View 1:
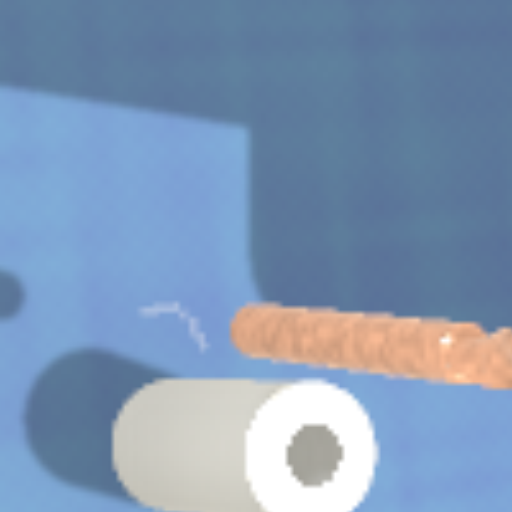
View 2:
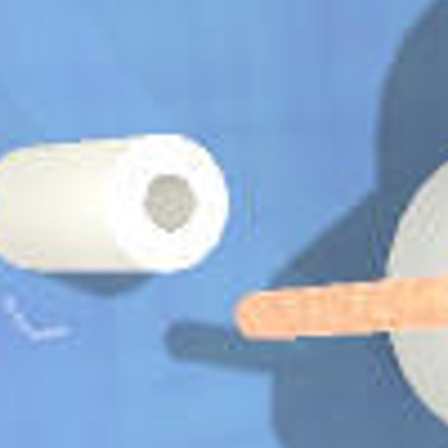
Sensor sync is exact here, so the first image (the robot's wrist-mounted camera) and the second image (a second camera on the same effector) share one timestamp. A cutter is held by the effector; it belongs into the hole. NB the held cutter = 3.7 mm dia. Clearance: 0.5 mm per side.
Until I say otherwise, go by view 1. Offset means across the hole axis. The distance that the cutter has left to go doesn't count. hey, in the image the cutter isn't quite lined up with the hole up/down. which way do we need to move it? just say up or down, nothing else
down
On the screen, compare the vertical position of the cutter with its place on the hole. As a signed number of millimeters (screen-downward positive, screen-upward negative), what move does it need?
+9 mm
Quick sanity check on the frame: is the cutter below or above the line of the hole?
Above
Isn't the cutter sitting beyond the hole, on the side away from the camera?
No
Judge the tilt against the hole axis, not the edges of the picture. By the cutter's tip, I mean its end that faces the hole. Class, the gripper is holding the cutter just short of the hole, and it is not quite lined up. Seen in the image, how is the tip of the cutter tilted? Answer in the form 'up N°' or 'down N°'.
up 3°
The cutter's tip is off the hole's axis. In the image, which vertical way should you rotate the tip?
Down
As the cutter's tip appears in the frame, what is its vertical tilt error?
Tip tilted up
